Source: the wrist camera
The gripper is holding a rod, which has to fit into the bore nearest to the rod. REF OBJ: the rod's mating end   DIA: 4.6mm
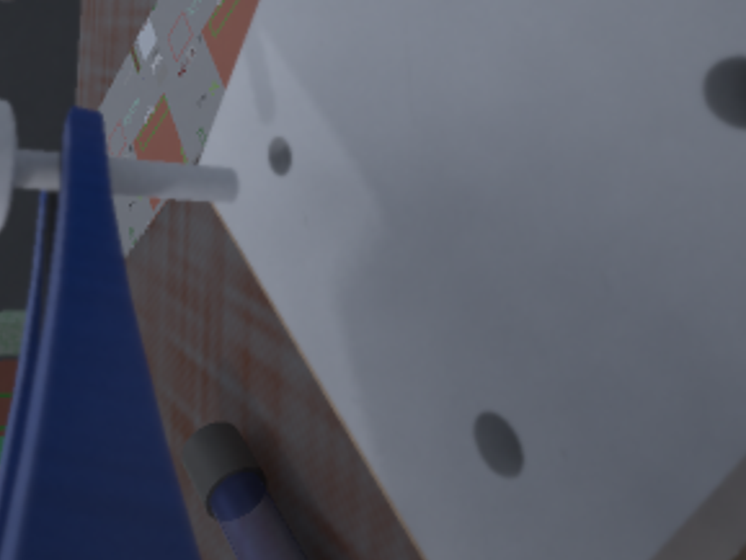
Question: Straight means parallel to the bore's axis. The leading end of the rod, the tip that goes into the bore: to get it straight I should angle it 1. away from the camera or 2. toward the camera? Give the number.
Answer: 1
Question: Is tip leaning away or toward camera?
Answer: toward
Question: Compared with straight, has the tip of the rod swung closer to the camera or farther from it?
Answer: closer
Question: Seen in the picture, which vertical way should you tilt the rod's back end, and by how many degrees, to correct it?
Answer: Down, 4°
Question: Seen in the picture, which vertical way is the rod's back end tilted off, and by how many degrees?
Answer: Up, 4°
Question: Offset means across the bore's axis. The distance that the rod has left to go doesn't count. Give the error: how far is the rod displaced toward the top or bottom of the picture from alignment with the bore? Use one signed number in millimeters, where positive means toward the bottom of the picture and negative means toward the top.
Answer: +3.9 mm
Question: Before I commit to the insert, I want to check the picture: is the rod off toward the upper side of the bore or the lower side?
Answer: It's off toward the lower side in the picture.
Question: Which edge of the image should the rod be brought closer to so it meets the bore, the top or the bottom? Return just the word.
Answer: top
